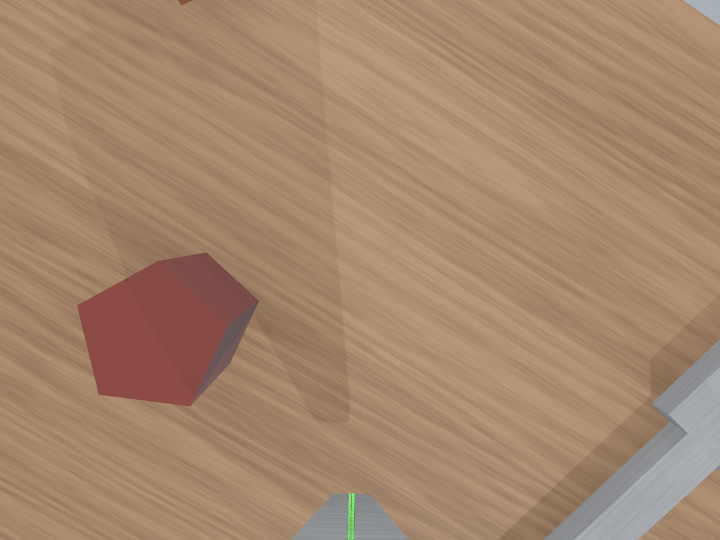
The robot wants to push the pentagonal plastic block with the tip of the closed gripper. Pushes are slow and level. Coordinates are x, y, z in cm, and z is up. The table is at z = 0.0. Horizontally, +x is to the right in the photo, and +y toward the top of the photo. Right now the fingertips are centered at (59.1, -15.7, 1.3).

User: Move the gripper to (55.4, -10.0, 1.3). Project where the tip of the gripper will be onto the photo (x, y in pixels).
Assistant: (227, 319)

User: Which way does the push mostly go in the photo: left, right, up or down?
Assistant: up

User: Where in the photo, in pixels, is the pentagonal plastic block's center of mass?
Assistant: (178, 323)

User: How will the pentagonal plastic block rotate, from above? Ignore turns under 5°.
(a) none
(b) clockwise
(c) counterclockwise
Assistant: c

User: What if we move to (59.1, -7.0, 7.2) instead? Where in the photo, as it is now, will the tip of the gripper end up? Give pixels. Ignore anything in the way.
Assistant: (346, 211)

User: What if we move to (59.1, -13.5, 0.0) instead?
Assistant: (351, 417)

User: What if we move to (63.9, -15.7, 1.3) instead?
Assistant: (507, 500)
